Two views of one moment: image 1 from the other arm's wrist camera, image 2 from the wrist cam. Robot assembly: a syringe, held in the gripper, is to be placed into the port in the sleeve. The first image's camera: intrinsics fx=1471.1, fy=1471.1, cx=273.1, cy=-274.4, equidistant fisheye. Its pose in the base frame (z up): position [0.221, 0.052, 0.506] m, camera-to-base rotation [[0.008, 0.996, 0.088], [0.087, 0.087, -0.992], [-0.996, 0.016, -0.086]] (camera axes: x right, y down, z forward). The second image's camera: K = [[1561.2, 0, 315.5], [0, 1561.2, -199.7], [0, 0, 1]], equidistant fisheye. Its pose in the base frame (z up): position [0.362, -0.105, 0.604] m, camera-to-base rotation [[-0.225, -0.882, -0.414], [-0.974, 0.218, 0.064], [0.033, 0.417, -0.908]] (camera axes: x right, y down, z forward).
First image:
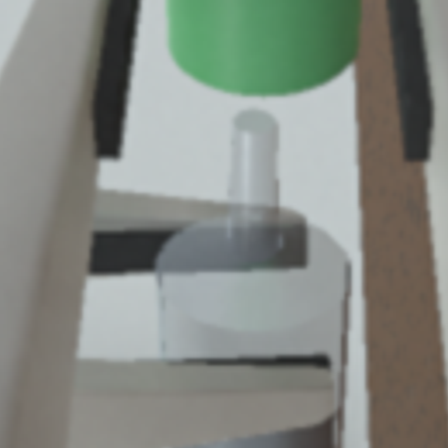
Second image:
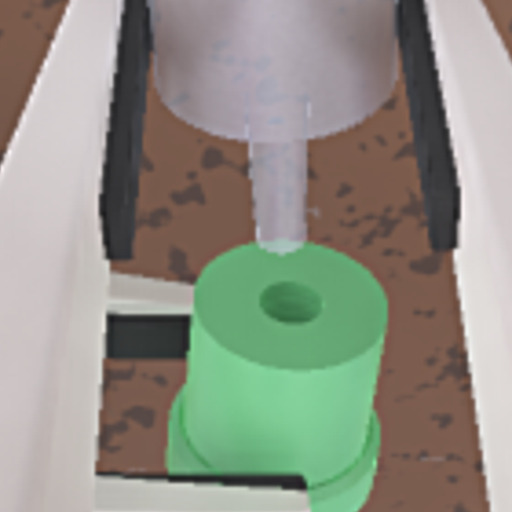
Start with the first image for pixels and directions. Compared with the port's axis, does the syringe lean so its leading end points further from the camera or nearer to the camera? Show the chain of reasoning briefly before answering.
Leading end at (254, 120)
30 mm back along its center line: (253, 349)
If it were straight, that would be at (253, 327)
The difference has a component of 23.0 px nearer to the camera
At about 6.62 px/mm, that's 23.0 / 6.62 = 3.5 mm
Its back end leans asin(3.5 / 30) = 7° that way, so its leading end points further from the camera
Answer: further

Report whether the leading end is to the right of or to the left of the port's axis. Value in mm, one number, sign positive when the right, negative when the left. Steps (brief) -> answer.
Leading end at (254, 120), port at (263, 37)
Gap along the axis ≈ 8.8 mm
Pushed straight in, it lands at (254, 49)
Its miss has a component of 9.1 px to the left
Scale that way ≈ 10.55 px/mm
Offset = 9.1 / 10.55 = 0.9 mm
Answer: -0.9

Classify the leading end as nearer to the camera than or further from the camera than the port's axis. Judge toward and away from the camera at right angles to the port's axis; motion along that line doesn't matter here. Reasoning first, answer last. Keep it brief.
The first image: leading end at (254, 120), port at (263, 37)
The second image: leading end at (281, 237), port at (291, 302)
Let g be the gap along the axis, d the offset away from the first image's camera, and s the offset to the right in the first image
s ≈ -0.9 mm
In the first image it looks 8.2 mm out along the axis: 0.81 g - 0.59 d = 8.2
In the second image it looks -1.6 mm across the axis (right is positive): 0.98 d - 0.18 s = -1.6
Solving: g = 8.8 mm, d = -1.8 mm
Answer: nearer

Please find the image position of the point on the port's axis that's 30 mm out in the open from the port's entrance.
(262, 260)

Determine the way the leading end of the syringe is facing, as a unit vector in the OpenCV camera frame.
[0.01, -0.95, -0.30]

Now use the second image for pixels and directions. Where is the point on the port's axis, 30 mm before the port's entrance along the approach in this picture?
(324, 38)

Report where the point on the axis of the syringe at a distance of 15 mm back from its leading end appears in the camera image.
(276, 104)

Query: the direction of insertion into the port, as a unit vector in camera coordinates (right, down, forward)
[-0.10, 0.91, 0.40]

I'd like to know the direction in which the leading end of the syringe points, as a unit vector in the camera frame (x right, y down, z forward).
[0.01, 0.91, 0.42]

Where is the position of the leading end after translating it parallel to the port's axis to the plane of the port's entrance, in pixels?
(272, 308)

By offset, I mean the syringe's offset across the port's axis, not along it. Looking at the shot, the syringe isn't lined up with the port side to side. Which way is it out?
Left

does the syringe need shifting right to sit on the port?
yes
